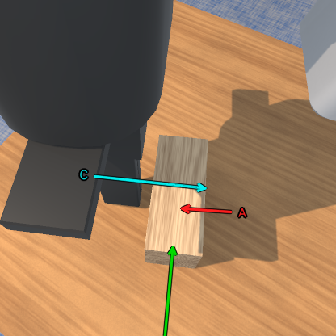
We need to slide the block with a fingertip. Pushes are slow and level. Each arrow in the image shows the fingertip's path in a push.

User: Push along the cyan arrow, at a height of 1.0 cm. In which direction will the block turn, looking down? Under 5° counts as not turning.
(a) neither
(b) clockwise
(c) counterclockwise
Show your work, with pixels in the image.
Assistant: The push goes from (94, 176) to (204, 188).
In the image, it goes mostly right.
The center of mass is at (176, 201). Projected to the push's height, it's at (175, 205).
The push's line passes above the center of mass.
Pushing right, above the center of mass, turns it clockwise.
Answer: b
